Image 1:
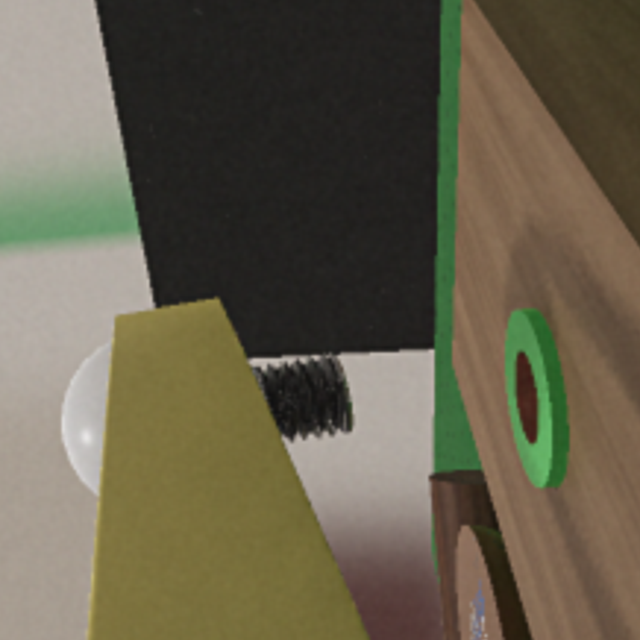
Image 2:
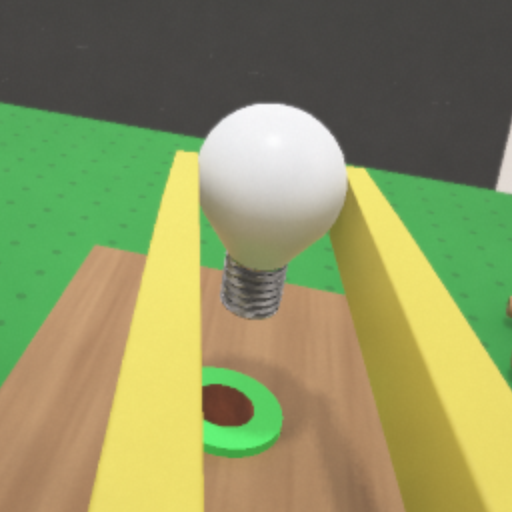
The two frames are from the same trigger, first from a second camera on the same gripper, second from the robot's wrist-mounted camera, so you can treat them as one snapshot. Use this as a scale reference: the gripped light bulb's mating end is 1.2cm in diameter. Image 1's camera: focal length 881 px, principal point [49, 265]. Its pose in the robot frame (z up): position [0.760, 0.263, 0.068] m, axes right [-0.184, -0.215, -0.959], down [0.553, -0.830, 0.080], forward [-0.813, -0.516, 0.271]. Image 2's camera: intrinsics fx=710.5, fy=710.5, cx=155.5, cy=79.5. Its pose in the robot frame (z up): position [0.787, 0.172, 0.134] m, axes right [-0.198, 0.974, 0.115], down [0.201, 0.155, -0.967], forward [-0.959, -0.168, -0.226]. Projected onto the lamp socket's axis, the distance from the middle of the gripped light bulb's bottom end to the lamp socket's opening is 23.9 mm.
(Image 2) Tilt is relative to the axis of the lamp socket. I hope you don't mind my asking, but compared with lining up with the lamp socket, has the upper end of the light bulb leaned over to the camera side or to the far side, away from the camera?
Camera side
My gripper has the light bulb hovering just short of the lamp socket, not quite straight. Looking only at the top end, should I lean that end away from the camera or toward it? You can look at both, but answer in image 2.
Away from the camera.
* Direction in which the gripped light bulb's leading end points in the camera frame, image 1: [0.98, -0.17, -0.12]
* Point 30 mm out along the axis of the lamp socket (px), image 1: [299, 405]
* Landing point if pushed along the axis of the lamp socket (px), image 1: [527, 385]
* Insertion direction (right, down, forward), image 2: [-0.11, 0.97, 0.23]
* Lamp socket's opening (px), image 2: [222, 404]
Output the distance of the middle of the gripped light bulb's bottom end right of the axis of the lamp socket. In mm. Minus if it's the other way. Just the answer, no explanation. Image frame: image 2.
2.0
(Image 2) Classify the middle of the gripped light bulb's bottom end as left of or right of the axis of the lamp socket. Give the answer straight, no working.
Right
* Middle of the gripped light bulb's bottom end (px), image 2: [249, 300]
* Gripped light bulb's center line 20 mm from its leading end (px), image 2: [264, 213]
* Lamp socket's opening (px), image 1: [526, 397]
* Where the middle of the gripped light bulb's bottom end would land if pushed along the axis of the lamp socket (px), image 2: [232, 406]
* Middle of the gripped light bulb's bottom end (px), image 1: [342, 393]
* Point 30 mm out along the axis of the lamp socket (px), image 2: [243, 270]
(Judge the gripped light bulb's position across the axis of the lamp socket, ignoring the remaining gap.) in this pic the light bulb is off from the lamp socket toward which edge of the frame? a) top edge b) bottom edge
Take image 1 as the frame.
a
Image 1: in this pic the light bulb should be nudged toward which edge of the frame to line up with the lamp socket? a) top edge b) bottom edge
b
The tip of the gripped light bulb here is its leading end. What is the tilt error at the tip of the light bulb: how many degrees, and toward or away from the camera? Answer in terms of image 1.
8° away from the camera
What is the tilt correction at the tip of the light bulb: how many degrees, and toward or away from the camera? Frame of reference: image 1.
8° toward the camera
